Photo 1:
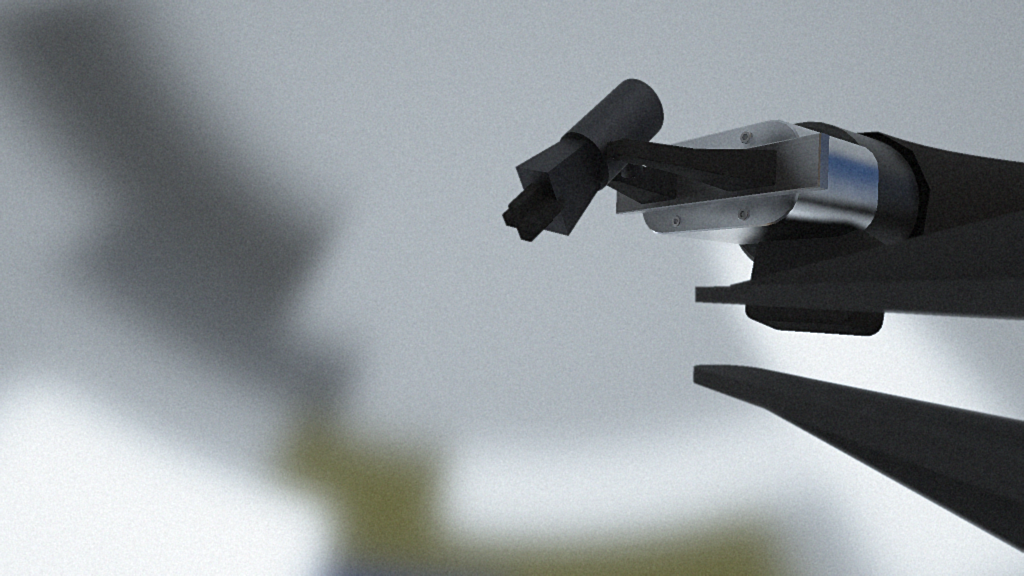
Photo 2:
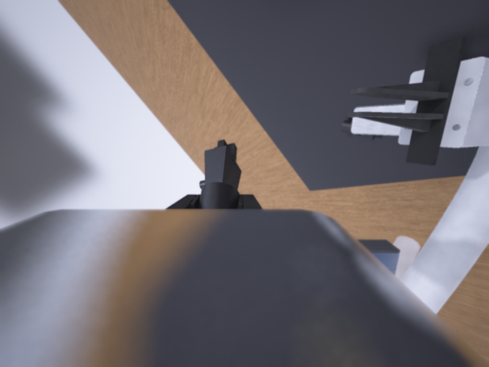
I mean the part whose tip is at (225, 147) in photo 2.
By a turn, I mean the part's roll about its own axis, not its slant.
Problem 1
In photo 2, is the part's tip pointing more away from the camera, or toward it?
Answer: away

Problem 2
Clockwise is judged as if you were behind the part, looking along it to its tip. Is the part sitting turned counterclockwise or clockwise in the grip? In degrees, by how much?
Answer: counterclockwise, 20 degrees

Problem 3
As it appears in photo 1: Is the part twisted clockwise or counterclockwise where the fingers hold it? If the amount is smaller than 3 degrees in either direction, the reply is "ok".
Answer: clockwise

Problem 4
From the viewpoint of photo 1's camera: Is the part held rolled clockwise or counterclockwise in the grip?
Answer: clockwise

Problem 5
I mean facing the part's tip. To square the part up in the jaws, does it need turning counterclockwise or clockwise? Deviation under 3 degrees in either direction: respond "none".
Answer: counterclockwise
